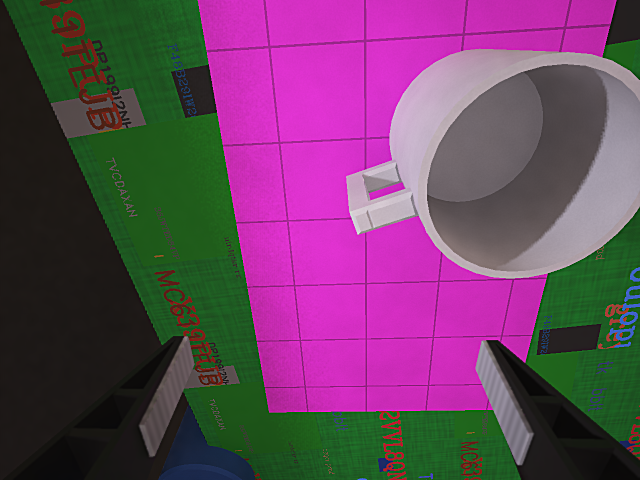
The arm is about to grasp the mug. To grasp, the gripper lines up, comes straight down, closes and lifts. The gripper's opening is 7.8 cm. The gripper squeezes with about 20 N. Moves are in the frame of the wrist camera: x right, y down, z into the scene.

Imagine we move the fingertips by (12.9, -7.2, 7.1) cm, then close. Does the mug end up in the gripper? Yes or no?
Yes

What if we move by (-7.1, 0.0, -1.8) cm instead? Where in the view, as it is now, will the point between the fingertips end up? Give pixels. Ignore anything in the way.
(21, 374)

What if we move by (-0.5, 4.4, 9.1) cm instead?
(316, 386)
